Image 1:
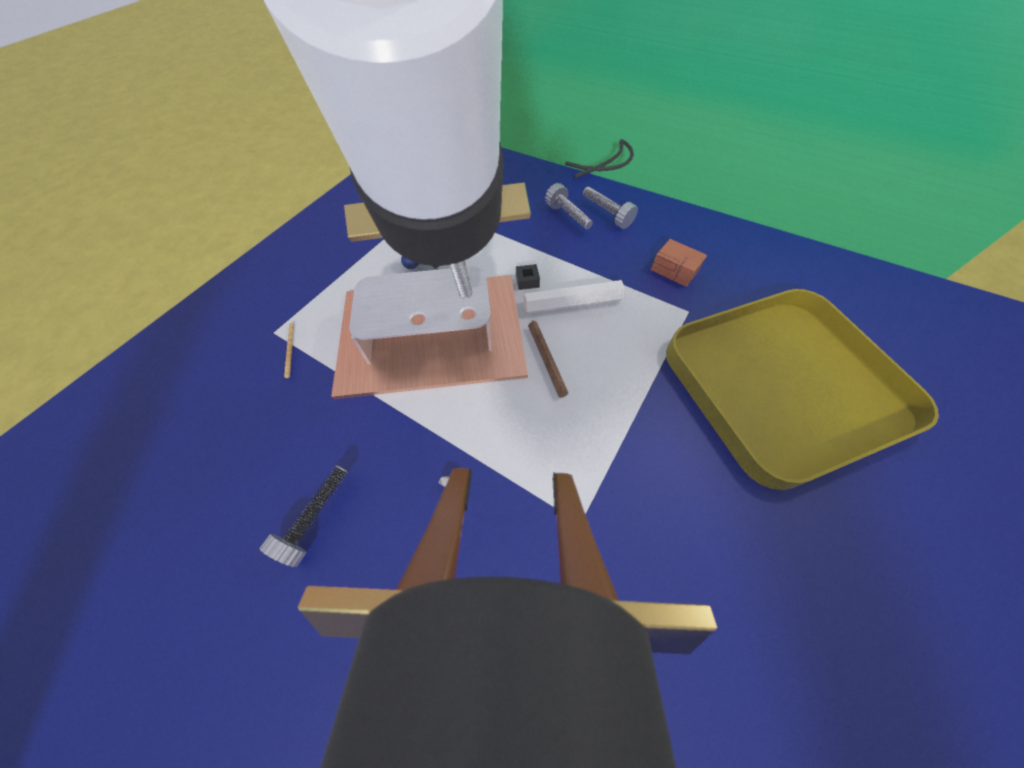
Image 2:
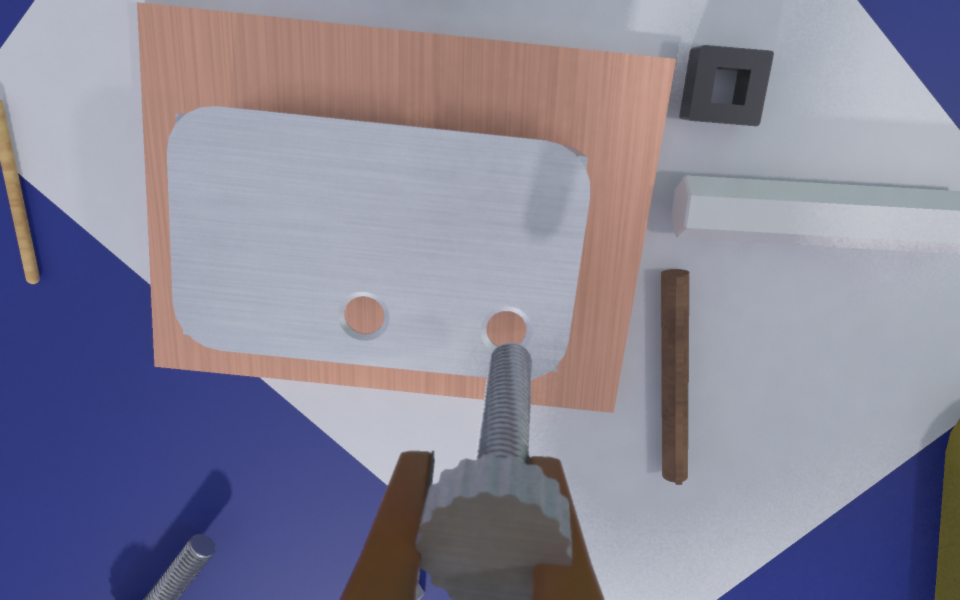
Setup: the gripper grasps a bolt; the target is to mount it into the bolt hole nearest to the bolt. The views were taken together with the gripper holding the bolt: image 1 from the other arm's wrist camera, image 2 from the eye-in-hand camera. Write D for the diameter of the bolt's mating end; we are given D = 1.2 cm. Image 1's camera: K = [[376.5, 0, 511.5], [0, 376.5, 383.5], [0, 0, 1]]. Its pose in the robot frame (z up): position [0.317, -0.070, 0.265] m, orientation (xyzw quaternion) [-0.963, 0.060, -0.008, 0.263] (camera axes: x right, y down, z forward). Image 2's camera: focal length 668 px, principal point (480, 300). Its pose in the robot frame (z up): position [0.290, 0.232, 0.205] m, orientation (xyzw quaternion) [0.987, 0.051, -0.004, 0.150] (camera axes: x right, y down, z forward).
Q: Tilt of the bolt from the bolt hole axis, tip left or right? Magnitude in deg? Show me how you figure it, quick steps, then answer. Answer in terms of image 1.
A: Tip at (466, 293)
30 mm back along its center line: (459, 270)
If it were straight, that would be at (461, 266)
The difference has a component of 2.4 px left
At about 1.29 px/mm, that's 2.4 / 1.29 = 1.9 mm
Its back end leans asin(1.9 / 30) = 4° that way, so its tip points right
Answer: right, 4°
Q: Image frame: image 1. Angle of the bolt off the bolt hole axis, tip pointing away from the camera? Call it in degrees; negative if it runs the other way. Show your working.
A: If it were straight, the bolt would be seen about 44° from end-on
It's seen about 37° from end-on
Its back end leans 44 - 37 = 7° toward the camera, so its tip points away from the camera
Answer: 7
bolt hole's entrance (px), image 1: (468, 313)
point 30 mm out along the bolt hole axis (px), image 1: (464, 289)
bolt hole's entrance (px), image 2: (506, 331)
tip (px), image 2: (510, 359)
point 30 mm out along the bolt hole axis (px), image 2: (508, 368)
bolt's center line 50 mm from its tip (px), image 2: (500, 475)
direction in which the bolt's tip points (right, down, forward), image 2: [0.09, -0.41, 0.91]
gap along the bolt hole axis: 24.1 mm
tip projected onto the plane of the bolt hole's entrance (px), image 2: (509, 330)
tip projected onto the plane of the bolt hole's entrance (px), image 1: (469, 312)
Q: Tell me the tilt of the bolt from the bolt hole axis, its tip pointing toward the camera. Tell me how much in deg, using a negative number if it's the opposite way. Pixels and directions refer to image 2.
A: 7
